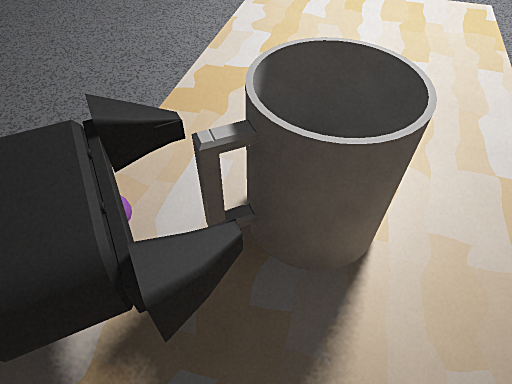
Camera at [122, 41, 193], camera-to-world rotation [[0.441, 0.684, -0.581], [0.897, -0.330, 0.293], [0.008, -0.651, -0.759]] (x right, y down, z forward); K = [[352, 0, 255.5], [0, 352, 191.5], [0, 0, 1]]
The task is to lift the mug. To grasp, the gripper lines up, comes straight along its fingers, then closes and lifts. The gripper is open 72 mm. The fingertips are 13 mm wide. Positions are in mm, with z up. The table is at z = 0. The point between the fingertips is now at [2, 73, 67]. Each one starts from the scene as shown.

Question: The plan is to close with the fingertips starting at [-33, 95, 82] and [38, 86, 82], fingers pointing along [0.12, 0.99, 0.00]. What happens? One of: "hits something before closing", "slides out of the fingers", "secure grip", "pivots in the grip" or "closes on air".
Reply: secure grip

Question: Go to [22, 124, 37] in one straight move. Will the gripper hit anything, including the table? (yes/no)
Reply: yes

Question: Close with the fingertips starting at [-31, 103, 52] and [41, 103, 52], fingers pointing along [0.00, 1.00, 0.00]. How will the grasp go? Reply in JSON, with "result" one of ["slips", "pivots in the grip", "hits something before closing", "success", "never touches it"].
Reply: {"result": "success"}

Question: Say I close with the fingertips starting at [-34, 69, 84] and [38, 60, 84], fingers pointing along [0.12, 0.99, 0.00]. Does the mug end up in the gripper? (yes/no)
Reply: no

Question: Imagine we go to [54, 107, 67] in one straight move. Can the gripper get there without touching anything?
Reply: No

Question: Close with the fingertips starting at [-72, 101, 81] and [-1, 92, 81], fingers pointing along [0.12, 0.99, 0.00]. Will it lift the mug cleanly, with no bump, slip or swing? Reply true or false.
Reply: false
